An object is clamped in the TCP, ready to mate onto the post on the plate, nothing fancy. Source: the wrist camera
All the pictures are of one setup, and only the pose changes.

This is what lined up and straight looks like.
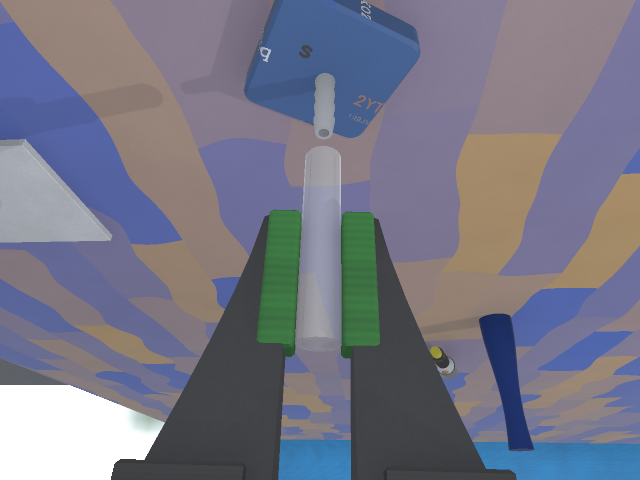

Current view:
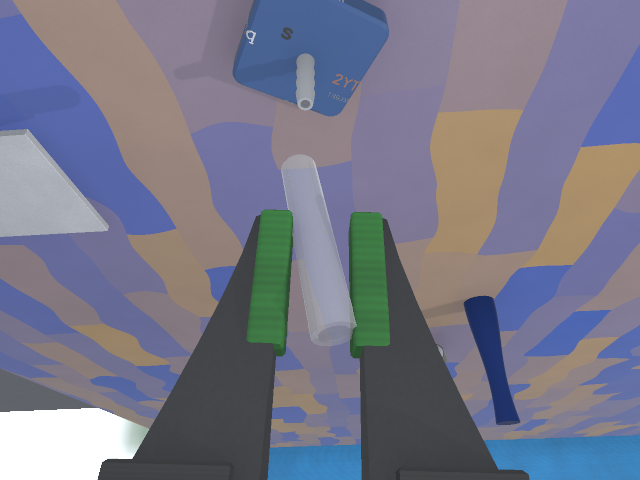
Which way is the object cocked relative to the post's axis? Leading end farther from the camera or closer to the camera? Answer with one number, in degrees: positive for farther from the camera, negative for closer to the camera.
7
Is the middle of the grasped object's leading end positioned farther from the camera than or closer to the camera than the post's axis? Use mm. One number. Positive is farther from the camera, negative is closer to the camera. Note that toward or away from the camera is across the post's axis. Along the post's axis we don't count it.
-0.9

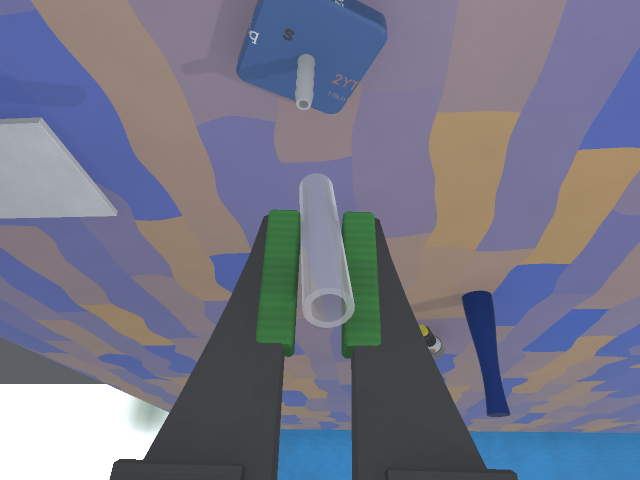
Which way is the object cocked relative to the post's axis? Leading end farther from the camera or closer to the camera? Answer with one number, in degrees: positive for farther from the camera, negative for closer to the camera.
26
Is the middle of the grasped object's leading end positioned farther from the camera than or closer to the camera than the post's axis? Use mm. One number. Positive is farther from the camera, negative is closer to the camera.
0.1

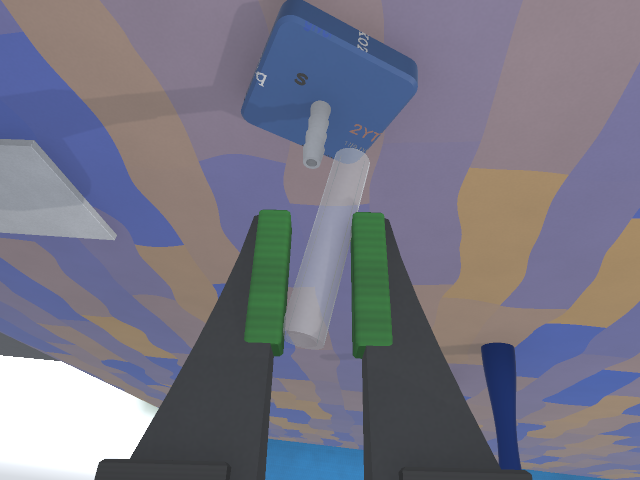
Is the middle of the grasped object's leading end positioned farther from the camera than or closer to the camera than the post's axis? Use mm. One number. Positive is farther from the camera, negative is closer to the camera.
-3.6
